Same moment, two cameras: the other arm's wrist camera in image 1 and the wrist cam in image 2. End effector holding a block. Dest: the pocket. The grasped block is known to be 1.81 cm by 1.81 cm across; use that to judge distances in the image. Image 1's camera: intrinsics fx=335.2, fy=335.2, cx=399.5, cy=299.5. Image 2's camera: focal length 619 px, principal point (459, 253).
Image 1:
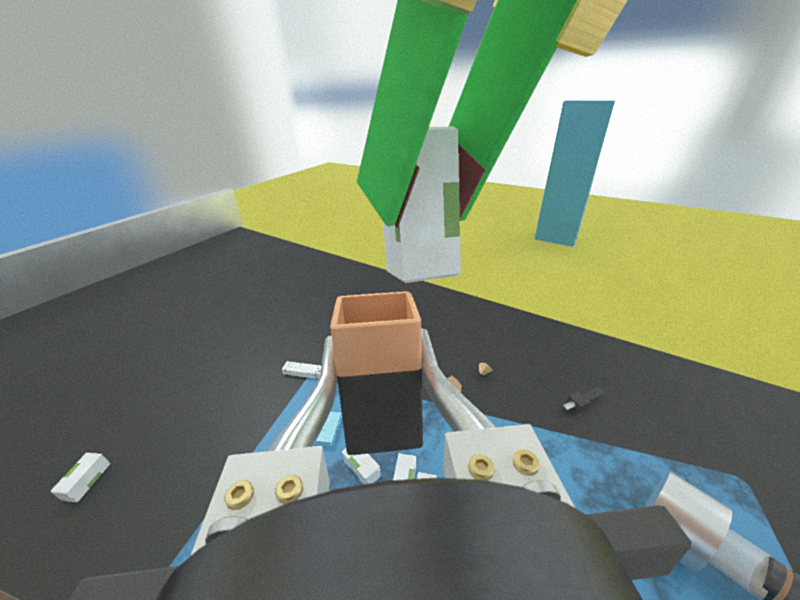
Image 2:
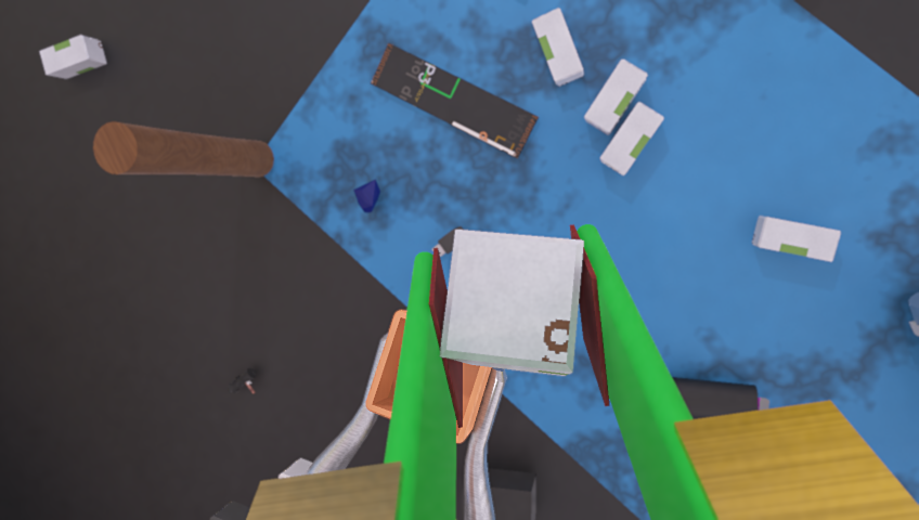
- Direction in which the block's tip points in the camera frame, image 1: [0.07, 0.96, 0.27]
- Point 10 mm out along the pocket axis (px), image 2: (418, 380)
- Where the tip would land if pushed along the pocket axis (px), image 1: (422, 284)
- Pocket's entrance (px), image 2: (428, 375)
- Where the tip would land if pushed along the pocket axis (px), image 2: (523, 325)
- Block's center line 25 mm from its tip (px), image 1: (417, 192)
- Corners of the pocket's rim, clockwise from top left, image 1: (341, 297), (405, 292), (414, 318), (336, 324)
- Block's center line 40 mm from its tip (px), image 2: (512, 298)
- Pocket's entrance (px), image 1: (374, 307)
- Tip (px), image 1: (421, 274)
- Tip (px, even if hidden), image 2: (523, 325)
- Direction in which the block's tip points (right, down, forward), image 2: [0.14, 0.20, 0.97]
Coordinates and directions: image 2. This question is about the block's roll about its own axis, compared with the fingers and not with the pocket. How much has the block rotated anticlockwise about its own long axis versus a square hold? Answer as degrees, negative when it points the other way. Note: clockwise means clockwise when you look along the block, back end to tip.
-15.3
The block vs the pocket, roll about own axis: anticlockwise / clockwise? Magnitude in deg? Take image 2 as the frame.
Anticlockwise, 12.0°
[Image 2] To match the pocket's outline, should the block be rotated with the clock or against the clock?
with
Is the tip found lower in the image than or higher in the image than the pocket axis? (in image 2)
Higher
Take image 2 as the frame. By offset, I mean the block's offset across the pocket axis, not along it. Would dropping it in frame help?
Yes
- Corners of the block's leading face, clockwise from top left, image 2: (487, 281), (567, 289), (560, 370), (478, 360)
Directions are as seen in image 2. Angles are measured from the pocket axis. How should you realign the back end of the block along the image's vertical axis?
Tilt it down
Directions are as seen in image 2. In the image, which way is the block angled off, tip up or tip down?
Tip down
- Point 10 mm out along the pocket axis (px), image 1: (372, 272)
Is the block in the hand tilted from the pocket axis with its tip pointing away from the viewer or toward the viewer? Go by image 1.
Toward
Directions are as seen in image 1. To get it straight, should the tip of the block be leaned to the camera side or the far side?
Lean it 5.3° to the far side.
